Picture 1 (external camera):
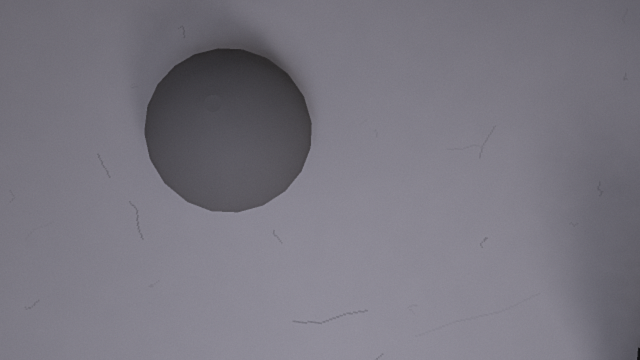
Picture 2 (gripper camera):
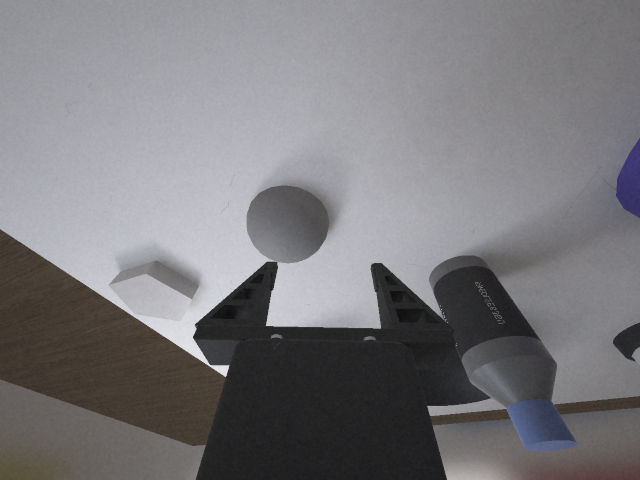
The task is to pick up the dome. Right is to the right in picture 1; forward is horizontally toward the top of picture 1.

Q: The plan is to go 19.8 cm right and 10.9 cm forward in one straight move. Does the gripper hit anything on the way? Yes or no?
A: Yes
